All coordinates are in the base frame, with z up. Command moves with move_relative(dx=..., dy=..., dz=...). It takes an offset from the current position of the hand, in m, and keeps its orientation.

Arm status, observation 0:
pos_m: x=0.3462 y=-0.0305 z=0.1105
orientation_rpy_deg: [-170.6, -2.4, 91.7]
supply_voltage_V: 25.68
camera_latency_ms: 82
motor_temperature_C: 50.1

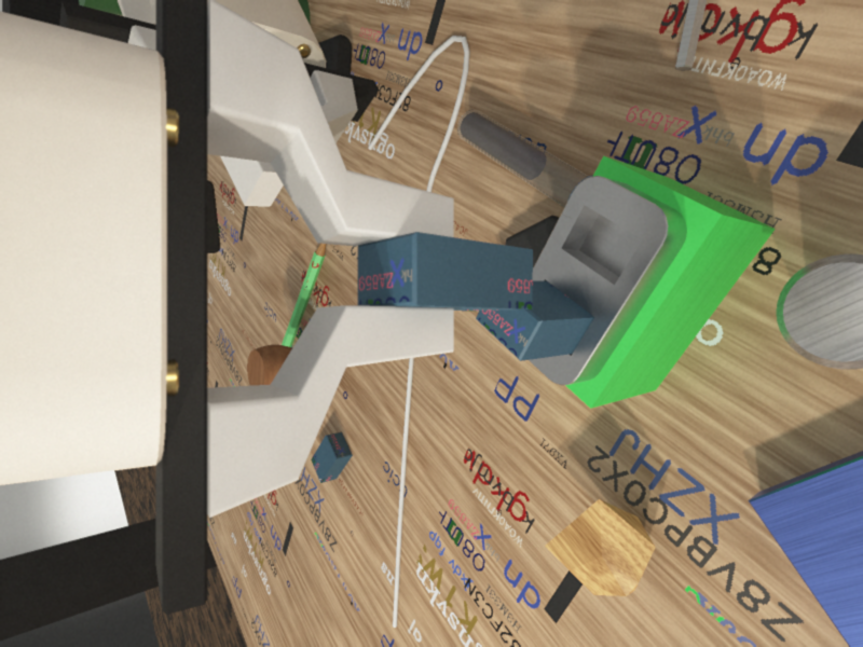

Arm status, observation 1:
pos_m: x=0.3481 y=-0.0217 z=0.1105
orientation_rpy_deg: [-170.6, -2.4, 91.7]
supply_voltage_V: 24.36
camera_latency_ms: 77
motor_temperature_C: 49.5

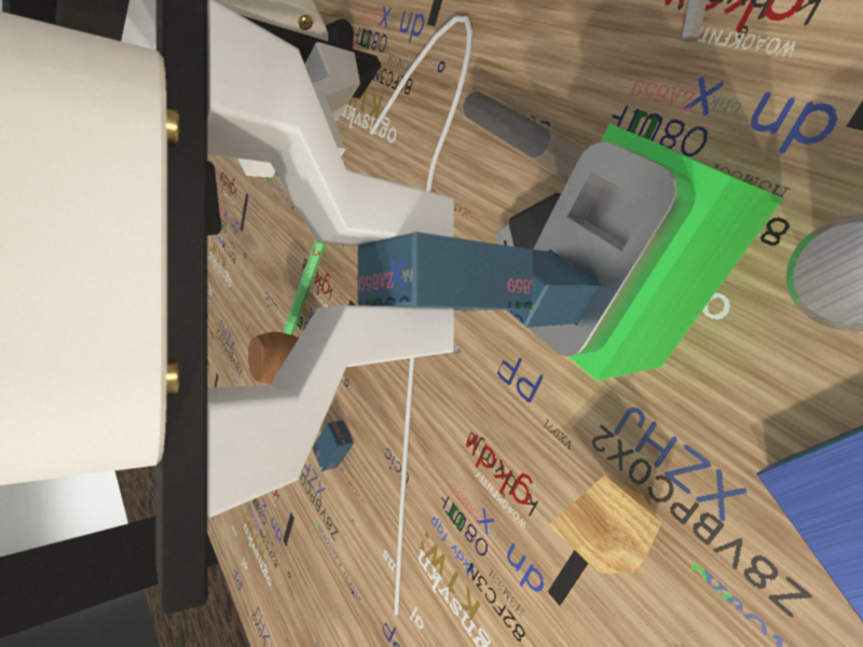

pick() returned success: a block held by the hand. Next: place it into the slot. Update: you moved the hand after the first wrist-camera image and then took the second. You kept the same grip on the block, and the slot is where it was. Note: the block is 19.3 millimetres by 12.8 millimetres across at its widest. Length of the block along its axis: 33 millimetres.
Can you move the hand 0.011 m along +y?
move_relative(dx=0.0000, dy=0.0110, dz=0.0000)
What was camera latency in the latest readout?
77 ms
